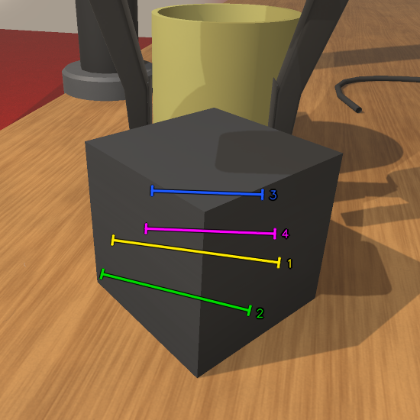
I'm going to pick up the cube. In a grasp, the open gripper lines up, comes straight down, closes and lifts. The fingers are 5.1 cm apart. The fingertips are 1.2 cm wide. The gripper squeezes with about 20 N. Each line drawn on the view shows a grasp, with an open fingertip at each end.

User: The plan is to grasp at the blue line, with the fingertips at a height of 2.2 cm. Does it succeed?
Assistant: No
